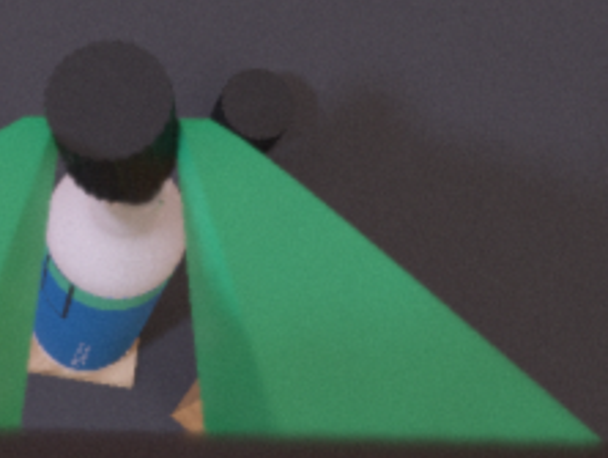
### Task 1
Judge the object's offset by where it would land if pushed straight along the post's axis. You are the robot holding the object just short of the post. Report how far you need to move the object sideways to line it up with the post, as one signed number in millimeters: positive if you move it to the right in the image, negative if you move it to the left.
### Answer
+3.3 mm

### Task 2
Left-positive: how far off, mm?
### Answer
3.3 mm

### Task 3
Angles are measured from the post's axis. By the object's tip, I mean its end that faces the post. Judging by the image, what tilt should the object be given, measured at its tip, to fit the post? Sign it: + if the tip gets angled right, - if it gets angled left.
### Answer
-11°

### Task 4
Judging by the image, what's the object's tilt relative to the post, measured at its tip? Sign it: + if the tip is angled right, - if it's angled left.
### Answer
11°
